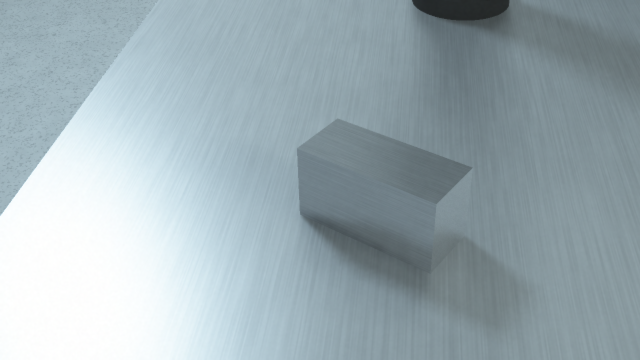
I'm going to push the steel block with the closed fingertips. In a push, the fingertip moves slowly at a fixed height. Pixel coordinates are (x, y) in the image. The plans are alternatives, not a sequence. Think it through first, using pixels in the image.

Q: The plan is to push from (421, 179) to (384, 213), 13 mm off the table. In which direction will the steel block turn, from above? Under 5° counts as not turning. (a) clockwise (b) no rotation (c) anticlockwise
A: Center of mass: (381, 192)
Looking along the push, its line passes 5 mm left of the center of mass.
Pushing on the left turns it clockwise.
Answer: a

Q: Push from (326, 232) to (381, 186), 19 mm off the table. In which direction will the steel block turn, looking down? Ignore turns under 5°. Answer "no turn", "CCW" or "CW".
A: Center of mass: (381, 192)
Looking along the push, its line passes 7 mm left of the center of mass.
Pushing on the left turns it clockwise.
Answer: CW
